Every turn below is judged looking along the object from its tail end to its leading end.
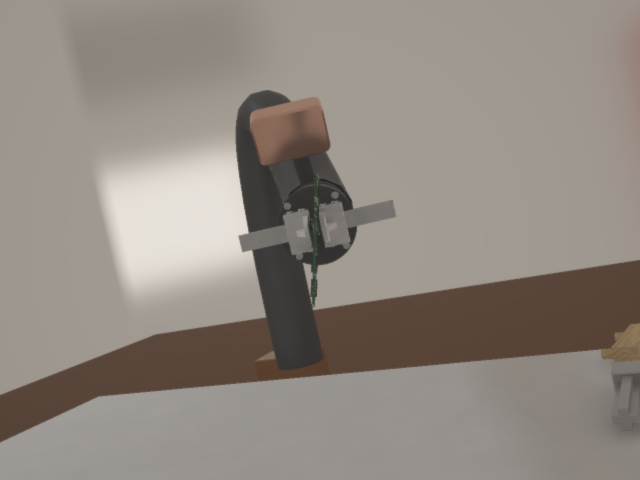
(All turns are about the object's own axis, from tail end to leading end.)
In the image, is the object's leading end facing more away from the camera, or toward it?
toward

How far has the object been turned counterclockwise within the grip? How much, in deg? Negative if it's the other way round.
14.5
